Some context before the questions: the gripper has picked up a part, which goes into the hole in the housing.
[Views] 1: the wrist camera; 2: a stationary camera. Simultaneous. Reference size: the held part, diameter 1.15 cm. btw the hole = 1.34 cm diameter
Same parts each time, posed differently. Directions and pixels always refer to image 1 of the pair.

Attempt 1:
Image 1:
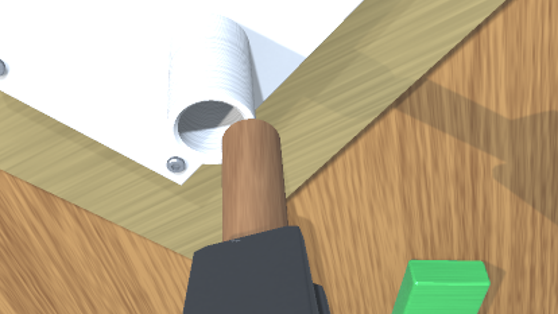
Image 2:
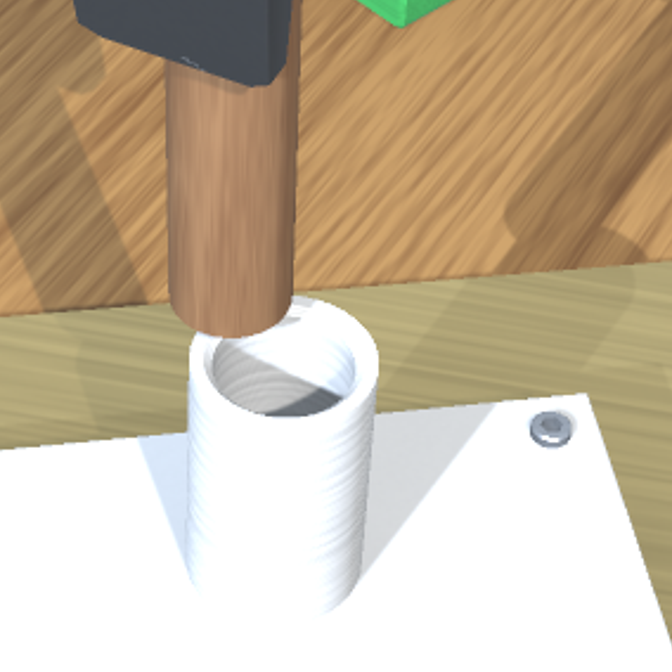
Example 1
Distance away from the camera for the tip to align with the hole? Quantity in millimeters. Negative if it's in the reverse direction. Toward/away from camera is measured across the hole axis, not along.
-0.9
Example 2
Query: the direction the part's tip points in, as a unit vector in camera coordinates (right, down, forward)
[-0.08, -0.69, 0.72]
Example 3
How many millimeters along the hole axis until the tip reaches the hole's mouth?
2.0 mm

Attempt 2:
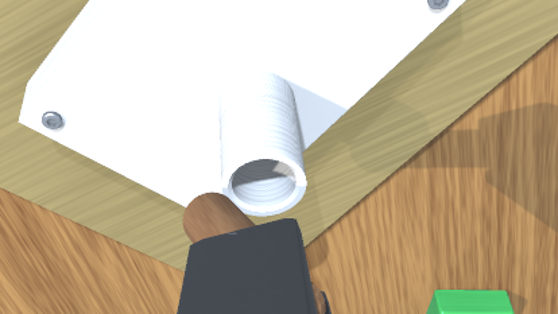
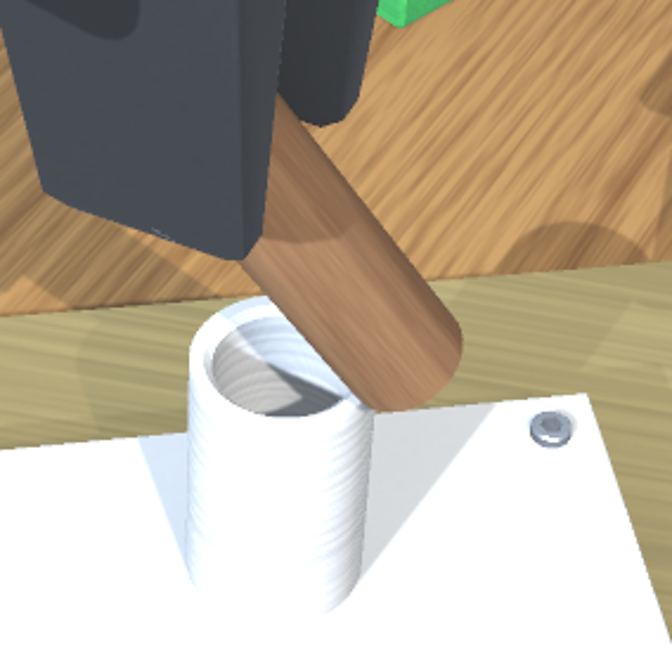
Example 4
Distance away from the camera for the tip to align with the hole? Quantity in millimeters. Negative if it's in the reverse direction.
-3.6
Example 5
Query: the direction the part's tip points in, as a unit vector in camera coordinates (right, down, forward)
[-0.35, -0.30, 0.89]
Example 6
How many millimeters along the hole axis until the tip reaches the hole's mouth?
4.8 mm

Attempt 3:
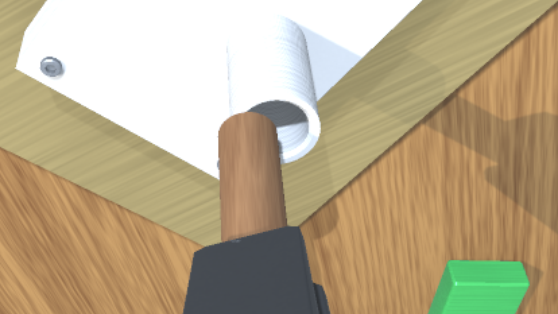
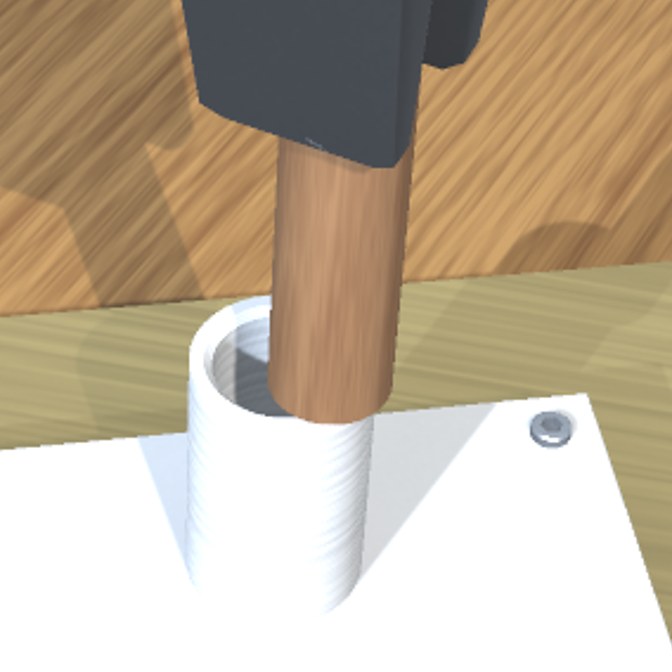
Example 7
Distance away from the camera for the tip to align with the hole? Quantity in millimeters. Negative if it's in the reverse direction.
0.4
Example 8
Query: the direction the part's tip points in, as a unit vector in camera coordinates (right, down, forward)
[-0.10, -0.72, 0.69]
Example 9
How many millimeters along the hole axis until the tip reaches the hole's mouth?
0.1 mm

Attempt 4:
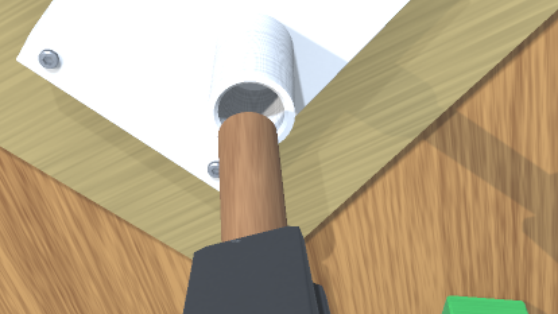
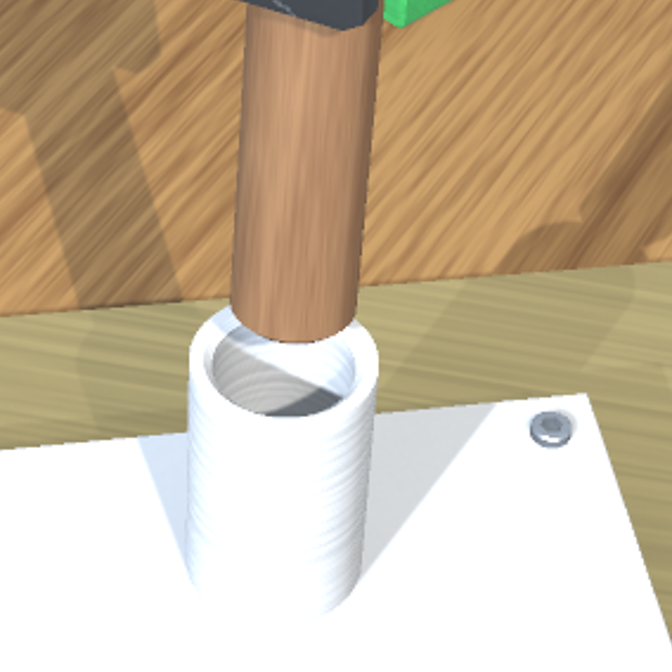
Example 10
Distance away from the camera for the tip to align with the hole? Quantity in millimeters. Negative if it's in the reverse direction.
-0.2
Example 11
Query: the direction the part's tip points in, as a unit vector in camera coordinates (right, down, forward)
[-0.10, -0.72, 0.69]
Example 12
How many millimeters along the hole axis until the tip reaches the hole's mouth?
6.2 mm

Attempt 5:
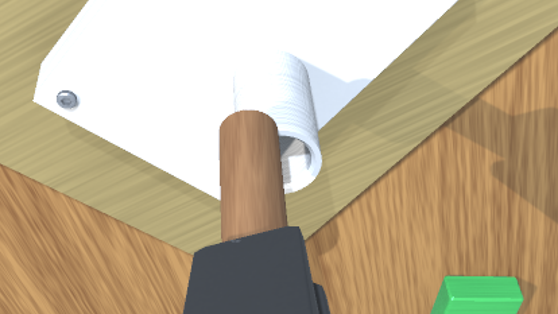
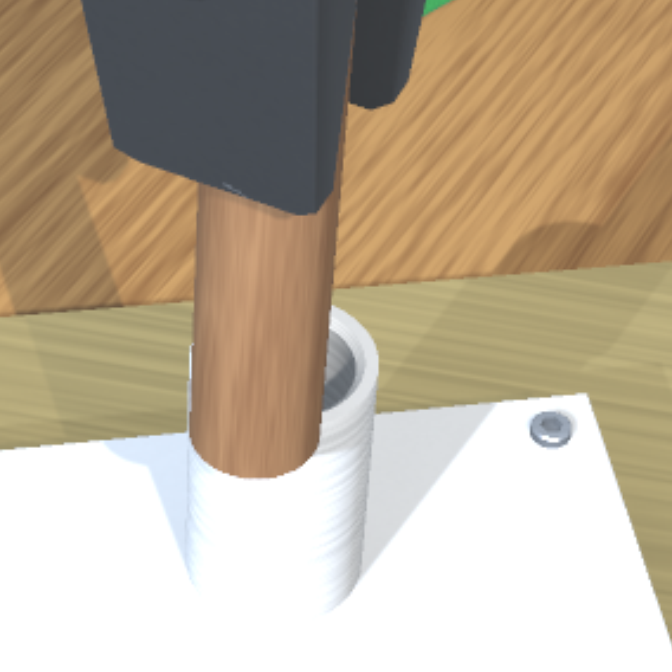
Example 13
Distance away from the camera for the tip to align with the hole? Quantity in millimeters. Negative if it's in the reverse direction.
12.0
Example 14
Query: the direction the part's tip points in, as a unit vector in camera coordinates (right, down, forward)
[-0.09, -0.73, 0.68]
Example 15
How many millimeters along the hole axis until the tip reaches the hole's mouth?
2.8 mm
